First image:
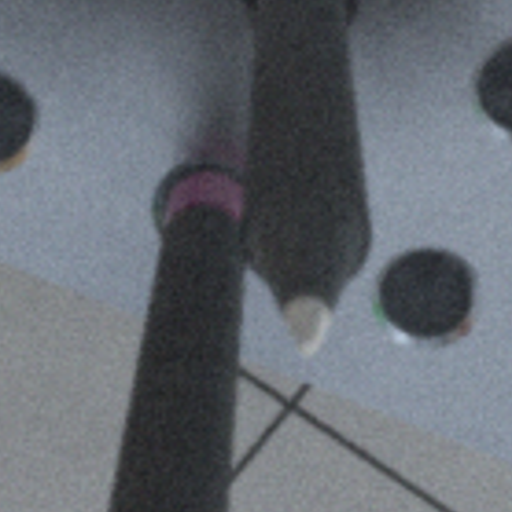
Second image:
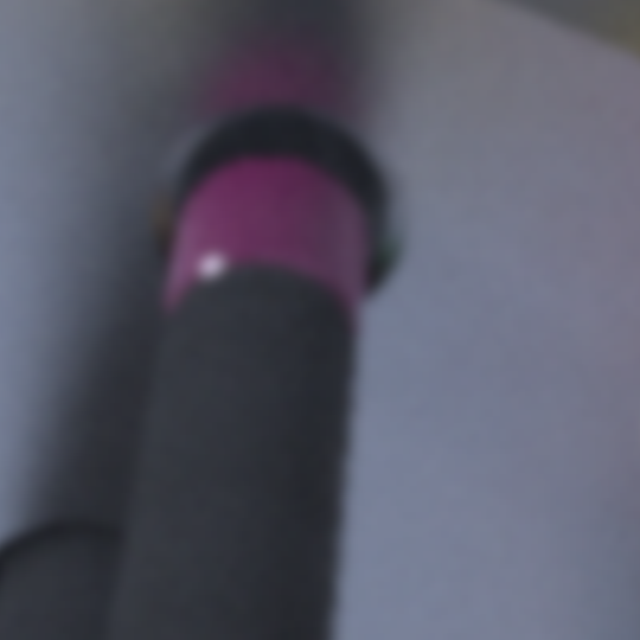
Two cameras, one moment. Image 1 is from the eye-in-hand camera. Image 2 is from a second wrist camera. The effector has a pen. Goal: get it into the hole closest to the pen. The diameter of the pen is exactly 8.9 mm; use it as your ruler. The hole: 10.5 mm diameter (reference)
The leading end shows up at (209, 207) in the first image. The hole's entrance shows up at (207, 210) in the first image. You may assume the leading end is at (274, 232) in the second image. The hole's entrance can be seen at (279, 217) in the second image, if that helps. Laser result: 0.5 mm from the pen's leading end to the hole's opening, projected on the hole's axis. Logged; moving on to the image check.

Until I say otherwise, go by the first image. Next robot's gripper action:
Shift the pen 0.6 mm away from the camera. Then push it straight in.
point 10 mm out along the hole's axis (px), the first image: (202, 244)
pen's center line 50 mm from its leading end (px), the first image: (179, 429)
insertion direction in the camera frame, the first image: [0.05, -0.25, 0.97]
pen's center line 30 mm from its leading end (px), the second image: (229, 583)
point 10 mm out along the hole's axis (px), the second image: (266, 323)
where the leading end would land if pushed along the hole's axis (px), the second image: (275, 226)
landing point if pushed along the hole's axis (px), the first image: (209, 205)
